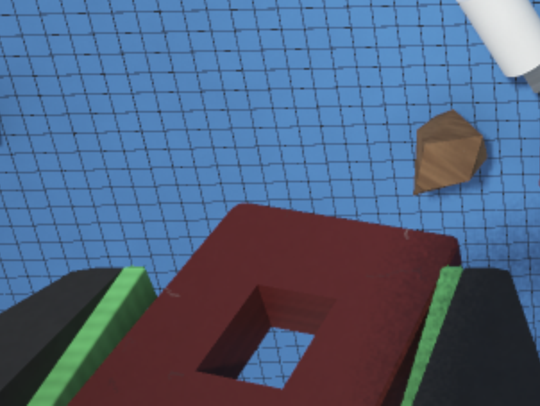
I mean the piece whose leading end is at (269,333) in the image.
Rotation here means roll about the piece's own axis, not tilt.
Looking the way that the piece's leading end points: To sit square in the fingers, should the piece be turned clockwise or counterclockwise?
Clockwise
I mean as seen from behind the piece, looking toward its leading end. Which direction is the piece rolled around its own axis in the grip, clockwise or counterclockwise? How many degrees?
10° counterclockwise
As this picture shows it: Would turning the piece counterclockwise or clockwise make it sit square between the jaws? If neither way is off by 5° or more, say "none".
Counterclockwise
